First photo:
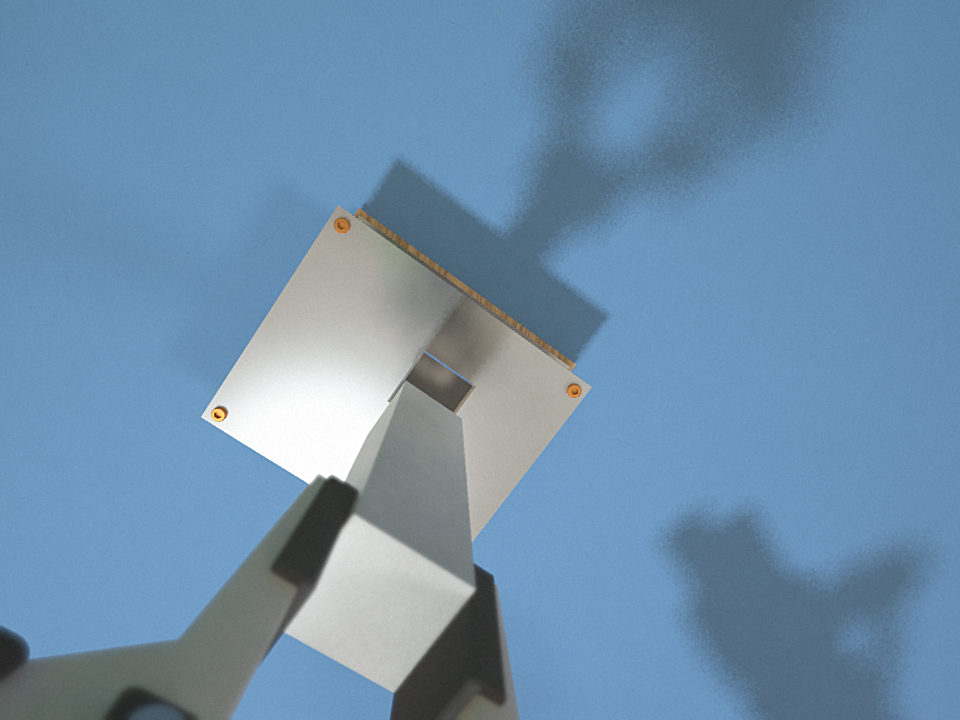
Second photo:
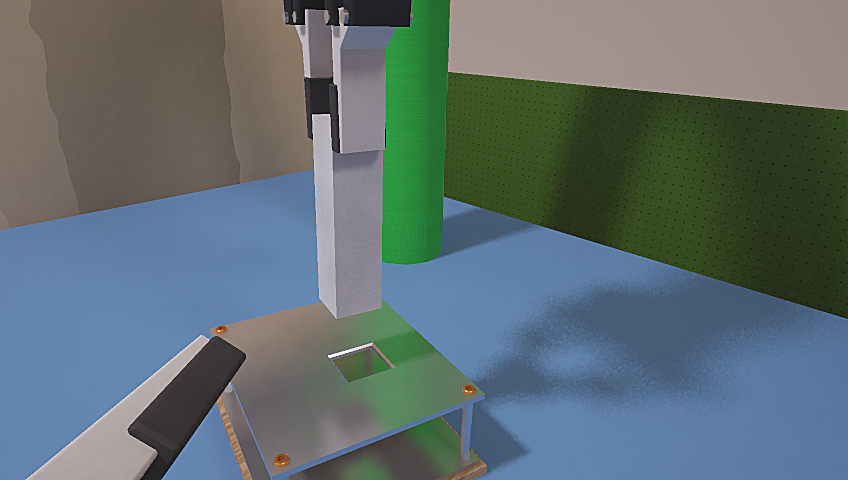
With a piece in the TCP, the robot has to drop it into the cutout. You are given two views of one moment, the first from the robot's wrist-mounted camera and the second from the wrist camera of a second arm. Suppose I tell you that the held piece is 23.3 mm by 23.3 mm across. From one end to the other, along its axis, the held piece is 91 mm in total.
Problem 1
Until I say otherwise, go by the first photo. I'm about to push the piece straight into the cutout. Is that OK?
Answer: Not yet. Shift the piece 0.0033 m right and 0.0033 m closer to the camera. Then push it straight in.
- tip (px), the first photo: (414, 426)
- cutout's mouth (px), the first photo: (431, 393)
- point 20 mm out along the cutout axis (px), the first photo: (428, 407)
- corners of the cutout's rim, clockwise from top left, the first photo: (424, 352), (473, 386), (439, 432), (390, 400)
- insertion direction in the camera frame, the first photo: [-0.04, -0.19, 0.98]
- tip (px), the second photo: (349, 303)
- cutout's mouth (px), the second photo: (360, 361)
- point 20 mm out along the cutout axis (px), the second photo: (360, 328)
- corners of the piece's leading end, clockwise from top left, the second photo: (319, 297), (361, 288), (381, 308), (336, 319)
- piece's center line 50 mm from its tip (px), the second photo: (348, 207)
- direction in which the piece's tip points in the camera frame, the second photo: [-0.04, 0.93, 0.37]
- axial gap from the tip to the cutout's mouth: 0.0346 m
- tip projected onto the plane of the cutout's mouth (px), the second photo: (351, 361)
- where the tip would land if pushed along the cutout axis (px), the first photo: (422, 399)
